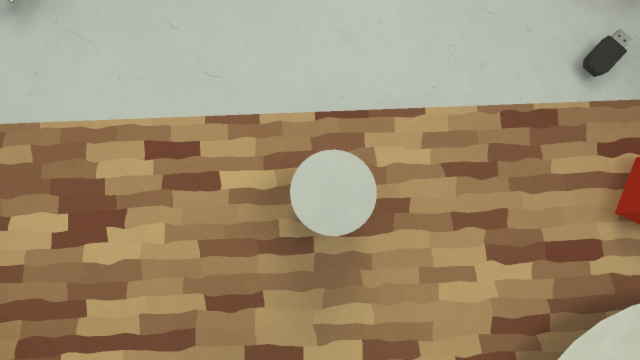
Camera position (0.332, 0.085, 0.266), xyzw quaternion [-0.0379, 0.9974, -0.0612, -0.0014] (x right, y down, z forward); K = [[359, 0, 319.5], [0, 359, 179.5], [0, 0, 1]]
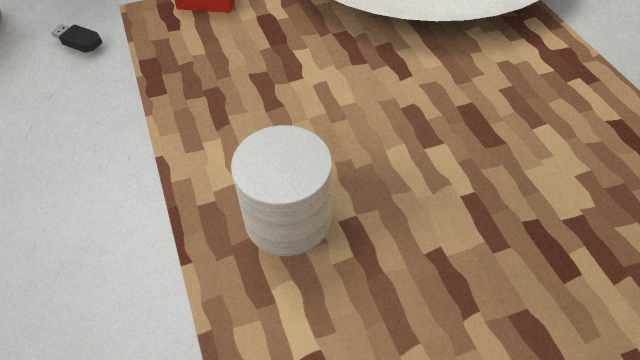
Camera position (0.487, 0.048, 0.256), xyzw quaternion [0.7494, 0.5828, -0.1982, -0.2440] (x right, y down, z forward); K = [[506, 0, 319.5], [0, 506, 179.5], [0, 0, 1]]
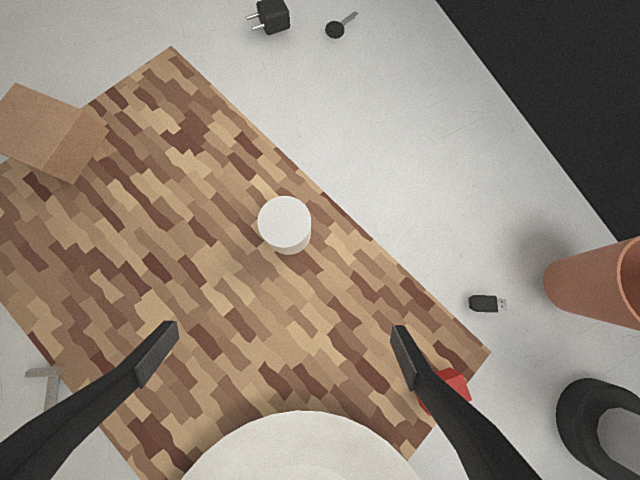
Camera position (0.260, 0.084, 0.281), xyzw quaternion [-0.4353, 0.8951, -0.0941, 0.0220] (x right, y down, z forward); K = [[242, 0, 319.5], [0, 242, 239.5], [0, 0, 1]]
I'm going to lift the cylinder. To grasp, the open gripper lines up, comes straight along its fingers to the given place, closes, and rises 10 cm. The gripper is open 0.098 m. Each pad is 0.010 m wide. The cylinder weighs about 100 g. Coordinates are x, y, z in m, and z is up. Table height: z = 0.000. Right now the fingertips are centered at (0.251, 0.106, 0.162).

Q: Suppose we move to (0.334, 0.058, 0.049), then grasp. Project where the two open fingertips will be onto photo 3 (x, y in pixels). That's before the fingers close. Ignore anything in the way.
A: (234, 208) and (333, 211)

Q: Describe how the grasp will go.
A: It's held firmly, and lifts cleanly.
